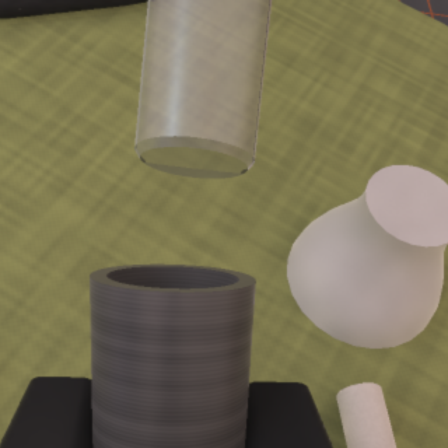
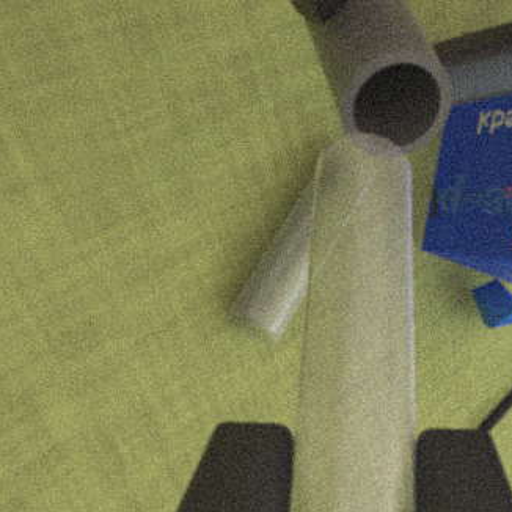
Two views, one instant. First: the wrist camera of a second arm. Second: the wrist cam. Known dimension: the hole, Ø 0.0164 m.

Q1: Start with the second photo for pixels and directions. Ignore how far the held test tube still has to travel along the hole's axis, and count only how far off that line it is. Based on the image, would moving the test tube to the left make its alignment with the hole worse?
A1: Yes
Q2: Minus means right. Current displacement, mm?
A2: 9.4 mm
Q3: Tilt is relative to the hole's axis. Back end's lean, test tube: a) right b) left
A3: b
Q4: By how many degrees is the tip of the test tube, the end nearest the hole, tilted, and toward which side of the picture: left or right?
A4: 14.5° to the right
